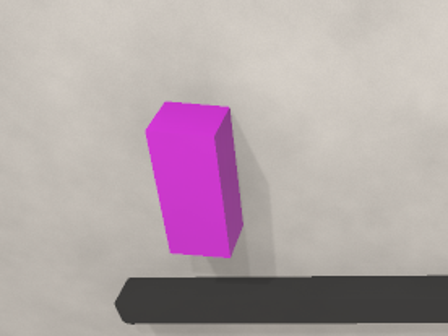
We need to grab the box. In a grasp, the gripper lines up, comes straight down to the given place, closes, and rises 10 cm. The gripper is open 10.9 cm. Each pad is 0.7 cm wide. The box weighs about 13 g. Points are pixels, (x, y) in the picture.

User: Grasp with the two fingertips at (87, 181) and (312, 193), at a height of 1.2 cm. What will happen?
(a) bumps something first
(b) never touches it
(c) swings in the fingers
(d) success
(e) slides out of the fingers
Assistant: d
